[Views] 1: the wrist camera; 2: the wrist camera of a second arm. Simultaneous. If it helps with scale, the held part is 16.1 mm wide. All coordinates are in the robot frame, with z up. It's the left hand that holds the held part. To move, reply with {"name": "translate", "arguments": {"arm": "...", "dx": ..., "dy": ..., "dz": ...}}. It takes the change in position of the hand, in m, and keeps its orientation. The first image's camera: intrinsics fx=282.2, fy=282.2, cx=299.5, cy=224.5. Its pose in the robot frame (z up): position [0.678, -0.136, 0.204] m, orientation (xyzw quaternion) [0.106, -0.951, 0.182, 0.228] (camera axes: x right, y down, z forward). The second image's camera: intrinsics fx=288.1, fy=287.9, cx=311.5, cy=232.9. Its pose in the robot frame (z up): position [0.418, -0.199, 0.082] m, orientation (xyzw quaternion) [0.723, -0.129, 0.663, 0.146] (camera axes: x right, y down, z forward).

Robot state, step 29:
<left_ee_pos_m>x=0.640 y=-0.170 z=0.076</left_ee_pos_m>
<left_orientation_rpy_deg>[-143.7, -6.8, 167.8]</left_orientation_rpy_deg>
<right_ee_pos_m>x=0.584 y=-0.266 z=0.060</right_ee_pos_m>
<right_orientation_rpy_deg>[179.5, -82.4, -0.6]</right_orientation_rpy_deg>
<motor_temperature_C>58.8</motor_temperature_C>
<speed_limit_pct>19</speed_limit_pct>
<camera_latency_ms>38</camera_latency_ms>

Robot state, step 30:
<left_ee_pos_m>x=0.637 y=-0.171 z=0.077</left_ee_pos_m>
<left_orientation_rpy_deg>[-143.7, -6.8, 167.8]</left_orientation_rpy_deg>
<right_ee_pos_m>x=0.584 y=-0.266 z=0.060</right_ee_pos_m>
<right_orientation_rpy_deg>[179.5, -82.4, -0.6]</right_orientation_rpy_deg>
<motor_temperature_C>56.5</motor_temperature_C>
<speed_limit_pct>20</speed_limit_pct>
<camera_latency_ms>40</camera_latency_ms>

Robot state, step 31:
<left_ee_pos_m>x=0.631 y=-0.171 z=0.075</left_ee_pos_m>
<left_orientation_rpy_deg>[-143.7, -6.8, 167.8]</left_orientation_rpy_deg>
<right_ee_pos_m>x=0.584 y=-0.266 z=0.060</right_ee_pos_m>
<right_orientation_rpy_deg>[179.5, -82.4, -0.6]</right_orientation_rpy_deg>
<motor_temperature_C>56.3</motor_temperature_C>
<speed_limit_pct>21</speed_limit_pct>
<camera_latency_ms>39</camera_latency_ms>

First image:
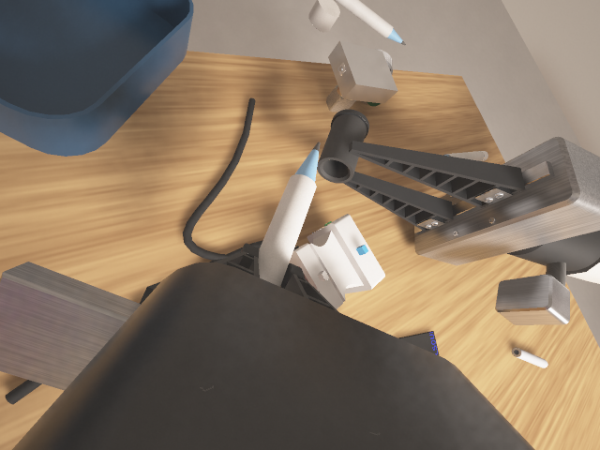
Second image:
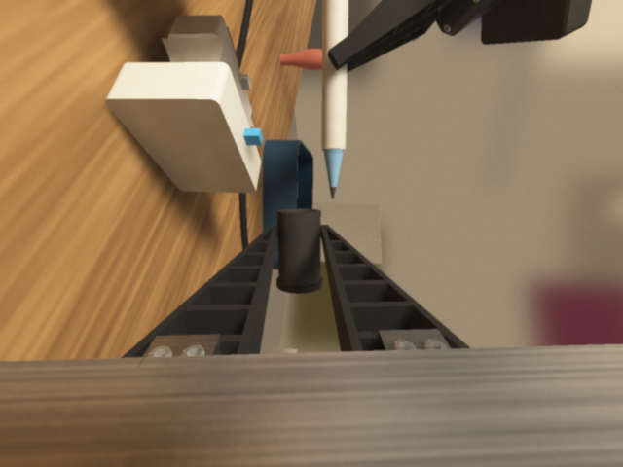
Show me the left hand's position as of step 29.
x=0.640 y=-0.170 z=0.076
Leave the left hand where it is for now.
{"name": "translate", "arguments": {"arm": "left", "dx": 0.000, "dy": 0.000, "dz": 0.000}}
